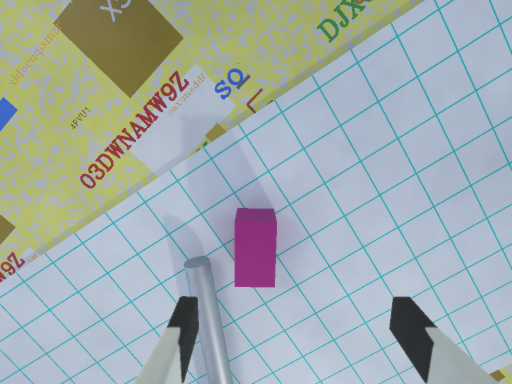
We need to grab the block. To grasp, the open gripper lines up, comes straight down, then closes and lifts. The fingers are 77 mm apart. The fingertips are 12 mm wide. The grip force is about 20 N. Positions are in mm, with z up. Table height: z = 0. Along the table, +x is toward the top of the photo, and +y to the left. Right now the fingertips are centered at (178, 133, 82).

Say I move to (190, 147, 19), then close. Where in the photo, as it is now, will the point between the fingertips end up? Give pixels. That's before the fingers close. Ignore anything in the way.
(258, 230)

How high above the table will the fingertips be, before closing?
19 mm

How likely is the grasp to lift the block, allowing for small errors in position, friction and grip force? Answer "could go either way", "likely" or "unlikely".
likely
